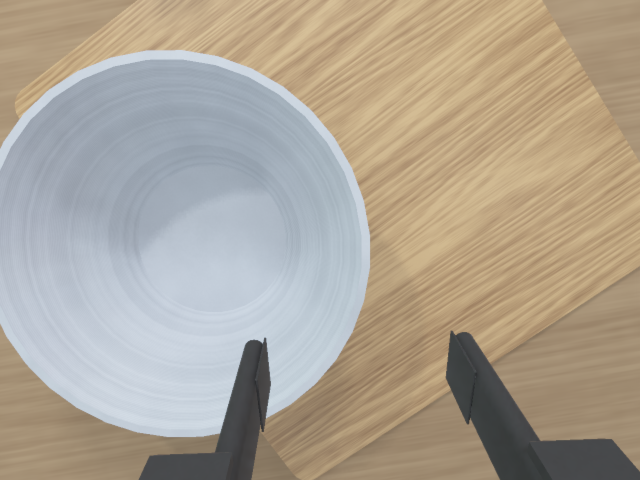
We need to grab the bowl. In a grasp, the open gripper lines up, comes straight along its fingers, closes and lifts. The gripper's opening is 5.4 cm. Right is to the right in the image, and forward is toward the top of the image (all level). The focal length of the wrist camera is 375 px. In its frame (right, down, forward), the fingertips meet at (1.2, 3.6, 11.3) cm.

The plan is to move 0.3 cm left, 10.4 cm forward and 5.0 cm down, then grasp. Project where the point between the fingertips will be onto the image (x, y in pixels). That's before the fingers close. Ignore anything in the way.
(340, 57)

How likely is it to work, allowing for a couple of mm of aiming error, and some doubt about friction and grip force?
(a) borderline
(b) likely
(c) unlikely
c
